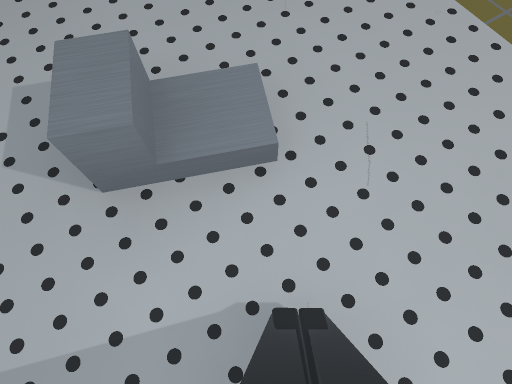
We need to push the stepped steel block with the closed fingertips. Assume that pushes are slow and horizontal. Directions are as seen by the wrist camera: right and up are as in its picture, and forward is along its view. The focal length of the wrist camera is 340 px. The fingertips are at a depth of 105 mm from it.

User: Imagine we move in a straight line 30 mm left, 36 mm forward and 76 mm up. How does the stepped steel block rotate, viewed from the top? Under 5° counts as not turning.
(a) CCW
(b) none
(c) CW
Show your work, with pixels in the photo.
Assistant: The push goes from (297, 328) to (213, 110).
In the photo, it goes mostly up.
The center of mass is at (155, 117). Projected to the push's height, it's at (159, 127).
The push's line passes right of the center of mass.
Pushing up, right of the center of mass, turns it counterclockwise.
Answer: a

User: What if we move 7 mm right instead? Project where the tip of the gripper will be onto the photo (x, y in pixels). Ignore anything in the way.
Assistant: (319, 328)
